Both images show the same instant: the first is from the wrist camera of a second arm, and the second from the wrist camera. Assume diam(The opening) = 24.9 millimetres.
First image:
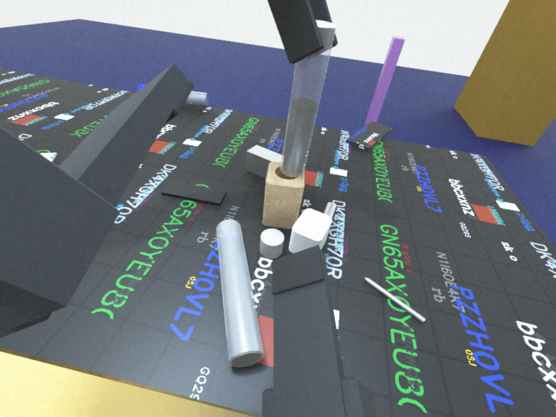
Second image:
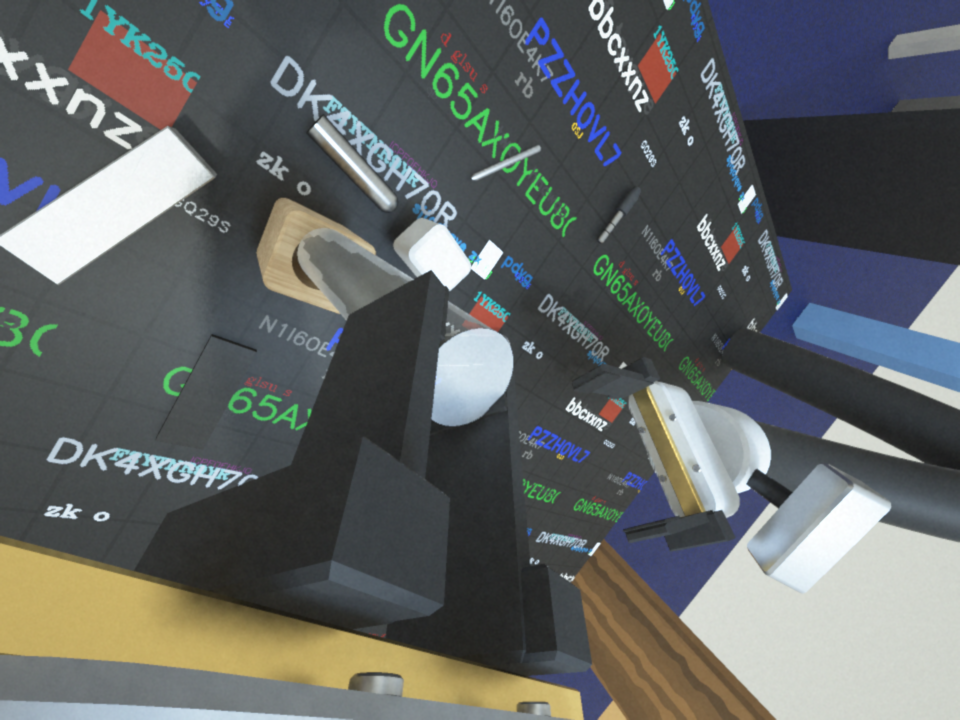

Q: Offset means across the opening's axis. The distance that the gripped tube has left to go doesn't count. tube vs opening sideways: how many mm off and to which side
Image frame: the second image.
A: 2.2 mm, right
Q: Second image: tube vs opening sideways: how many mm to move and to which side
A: 2.2 mm, left
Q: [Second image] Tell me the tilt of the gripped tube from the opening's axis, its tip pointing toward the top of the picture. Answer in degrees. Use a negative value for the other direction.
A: 1
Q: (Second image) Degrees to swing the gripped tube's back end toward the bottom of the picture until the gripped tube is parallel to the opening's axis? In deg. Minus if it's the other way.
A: -1
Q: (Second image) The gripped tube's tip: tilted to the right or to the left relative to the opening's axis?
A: Left
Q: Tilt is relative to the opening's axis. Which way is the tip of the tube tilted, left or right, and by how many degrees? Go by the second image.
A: Left, 4 degrees
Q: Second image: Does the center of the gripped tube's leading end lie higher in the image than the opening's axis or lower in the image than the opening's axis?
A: Higher
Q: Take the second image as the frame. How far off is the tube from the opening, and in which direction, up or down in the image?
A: 4.2 mm up
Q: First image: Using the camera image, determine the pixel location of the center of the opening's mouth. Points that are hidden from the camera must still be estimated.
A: (287, 172)
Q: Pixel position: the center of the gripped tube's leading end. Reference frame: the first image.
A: (292, 170)
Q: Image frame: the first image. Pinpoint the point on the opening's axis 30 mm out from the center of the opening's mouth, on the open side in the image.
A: (291, 145)
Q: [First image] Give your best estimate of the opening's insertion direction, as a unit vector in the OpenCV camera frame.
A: [-0.09, 0.75, 0.65]
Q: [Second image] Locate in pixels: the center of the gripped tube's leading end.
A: (325, 255)
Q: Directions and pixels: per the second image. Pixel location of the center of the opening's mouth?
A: (321, 263)
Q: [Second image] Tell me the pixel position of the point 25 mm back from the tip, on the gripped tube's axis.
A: (341, 268)
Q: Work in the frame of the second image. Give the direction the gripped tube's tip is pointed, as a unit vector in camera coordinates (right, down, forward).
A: [-0.55, -0.42, 0.73]
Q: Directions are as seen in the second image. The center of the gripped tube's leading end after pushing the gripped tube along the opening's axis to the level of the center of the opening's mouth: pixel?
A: (324, 254)
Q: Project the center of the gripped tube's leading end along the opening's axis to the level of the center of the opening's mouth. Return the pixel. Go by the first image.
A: (291, 172)
